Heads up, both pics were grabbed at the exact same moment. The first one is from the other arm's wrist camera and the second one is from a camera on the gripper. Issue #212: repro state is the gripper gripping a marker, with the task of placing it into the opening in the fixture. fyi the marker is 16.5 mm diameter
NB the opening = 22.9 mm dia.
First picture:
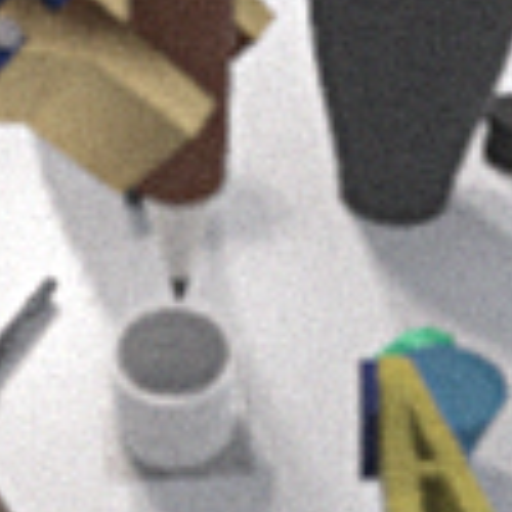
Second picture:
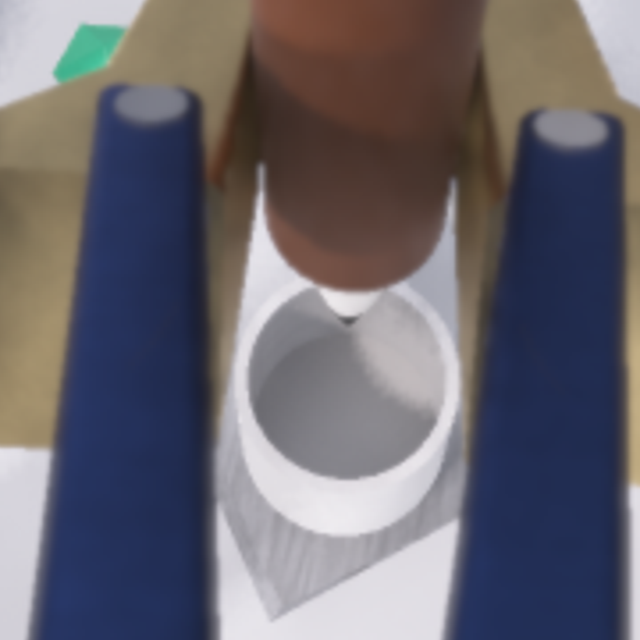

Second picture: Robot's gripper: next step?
It's lined up and straight, so push it straight in.
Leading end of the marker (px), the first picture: [179, 297]
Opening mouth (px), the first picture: [172, 351]
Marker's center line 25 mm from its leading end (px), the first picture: [179, 205]
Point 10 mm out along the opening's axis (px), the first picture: [172, 319]
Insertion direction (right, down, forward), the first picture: [-0.08, 0.64, 0.77]
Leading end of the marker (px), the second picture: [348, 317]
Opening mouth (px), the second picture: [347, 376]
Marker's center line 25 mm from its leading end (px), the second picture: [353, 234]
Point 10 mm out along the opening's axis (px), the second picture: [348, 351]
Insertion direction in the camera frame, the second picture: [-0.02, 0.52, 0.85]
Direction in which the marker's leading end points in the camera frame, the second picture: [-0.02, 0.52, 0.85]
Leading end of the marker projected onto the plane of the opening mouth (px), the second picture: [345, 363]
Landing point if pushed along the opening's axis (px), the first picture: [179, 352]

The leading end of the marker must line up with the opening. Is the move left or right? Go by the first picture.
Left

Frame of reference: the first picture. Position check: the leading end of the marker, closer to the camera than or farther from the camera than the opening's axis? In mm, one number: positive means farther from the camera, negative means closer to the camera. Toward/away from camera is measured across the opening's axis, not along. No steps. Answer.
0
